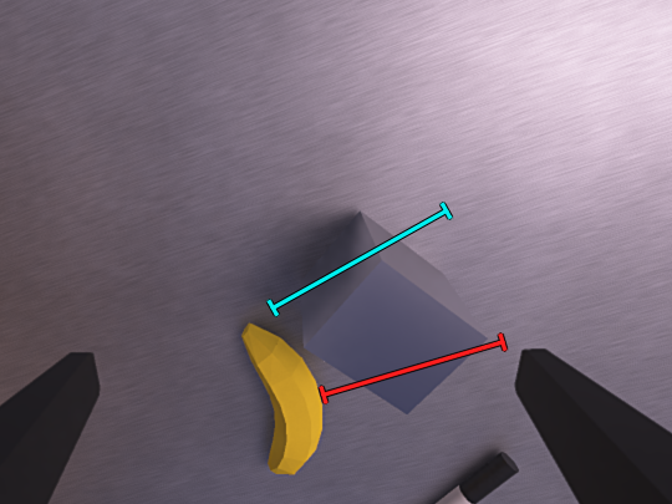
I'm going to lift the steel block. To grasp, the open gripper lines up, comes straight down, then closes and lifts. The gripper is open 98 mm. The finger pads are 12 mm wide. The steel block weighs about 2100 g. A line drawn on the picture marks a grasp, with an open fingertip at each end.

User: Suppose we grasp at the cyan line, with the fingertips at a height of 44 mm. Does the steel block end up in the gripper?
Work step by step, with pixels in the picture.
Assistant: Open fingertips: [272, 307] and [446, 210]
Way in: clear.
The fingers overlap it by 30 mm from their tips.
They meet a corner or a slope.
That's too steep for friction to hold.
Answer: No
